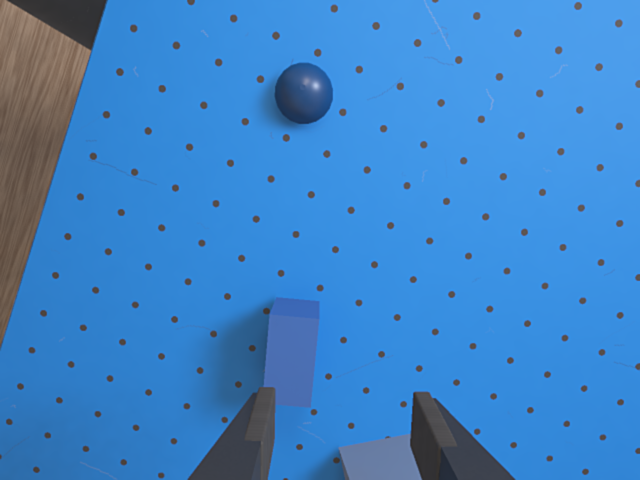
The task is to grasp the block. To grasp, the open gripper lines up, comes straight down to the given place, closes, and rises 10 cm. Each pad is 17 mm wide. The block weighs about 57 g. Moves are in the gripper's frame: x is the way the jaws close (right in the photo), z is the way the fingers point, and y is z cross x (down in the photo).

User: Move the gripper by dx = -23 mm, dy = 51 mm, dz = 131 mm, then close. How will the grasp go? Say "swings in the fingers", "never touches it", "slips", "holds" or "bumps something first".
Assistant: holds

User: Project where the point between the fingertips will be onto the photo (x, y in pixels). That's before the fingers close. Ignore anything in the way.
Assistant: [294, 381]
